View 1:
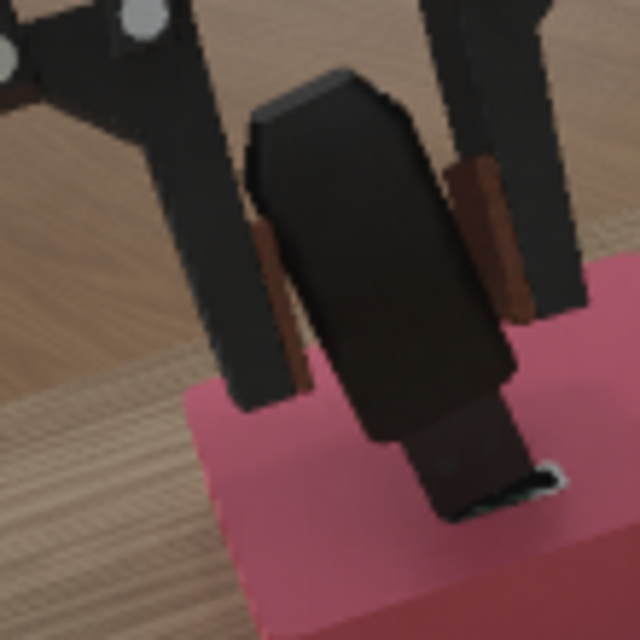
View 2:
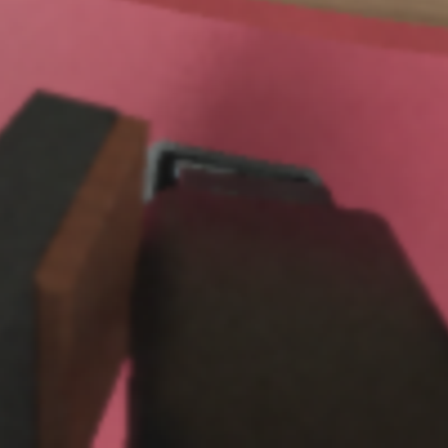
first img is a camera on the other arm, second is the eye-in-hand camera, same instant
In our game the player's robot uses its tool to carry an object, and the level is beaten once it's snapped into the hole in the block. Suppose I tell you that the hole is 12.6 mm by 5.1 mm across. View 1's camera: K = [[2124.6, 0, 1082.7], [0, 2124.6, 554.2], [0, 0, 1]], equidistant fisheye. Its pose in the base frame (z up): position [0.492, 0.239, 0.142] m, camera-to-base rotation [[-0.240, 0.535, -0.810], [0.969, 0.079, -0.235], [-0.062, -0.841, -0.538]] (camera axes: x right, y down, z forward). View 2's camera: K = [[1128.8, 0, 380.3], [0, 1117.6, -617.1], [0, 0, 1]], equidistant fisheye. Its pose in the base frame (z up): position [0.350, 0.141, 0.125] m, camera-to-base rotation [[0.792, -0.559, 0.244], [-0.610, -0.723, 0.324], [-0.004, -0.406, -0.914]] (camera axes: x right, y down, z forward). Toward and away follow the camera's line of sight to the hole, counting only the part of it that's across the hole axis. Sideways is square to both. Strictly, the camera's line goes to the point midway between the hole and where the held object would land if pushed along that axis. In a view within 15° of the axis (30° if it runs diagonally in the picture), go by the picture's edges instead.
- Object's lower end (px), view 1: (484, 488)
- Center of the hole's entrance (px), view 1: (501, 493)
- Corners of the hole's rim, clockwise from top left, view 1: (441, 501), (548, 466), (562, 485), (452, 521)
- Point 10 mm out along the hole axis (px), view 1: (482, 412)
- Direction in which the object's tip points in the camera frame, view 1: [0.24, 0.78, 0.58]
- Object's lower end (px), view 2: (250, 198)
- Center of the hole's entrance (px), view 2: (230, 191)
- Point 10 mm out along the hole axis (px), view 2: (213, 227)
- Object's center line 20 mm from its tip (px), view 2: (274, 299)
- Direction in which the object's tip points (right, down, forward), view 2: [-0.18, 0.35, 0.92]
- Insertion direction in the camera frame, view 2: [0.00, 0.41, 0.91]
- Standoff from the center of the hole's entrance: 1 mm
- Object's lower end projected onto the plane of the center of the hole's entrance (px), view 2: (252, 194)
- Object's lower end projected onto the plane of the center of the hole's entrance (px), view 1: (486, 498)
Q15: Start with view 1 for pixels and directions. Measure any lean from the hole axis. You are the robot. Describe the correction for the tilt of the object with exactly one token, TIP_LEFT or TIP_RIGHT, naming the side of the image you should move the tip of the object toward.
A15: TIP_LEFT
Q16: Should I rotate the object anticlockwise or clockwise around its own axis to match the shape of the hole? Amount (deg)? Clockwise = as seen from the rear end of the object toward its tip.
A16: 0 degrees
